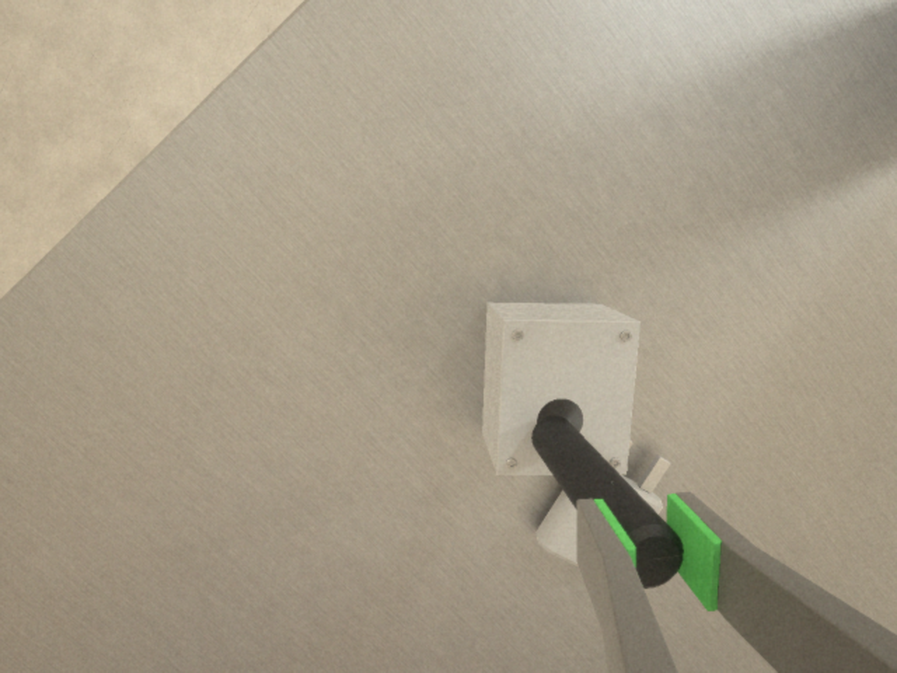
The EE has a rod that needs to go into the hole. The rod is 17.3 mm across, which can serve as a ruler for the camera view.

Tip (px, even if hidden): x=551, y=434
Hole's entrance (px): x=560, y=421
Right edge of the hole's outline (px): x=583, y=420
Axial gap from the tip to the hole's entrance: 0 mm
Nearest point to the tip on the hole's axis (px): x=560, y=421
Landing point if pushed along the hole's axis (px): x=551, y=434

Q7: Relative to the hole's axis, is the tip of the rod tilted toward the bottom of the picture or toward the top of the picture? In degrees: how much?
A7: Down, 1.4 degrees

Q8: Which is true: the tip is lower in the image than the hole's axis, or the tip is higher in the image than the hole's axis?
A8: Lower

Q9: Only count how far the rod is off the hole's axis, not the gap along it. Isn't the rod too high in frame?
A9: No

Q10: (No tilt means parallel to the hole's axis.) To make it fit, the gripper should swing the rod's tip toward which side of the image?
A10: Right

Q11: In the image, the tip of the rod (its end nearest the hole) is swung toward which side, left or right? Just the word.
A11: left
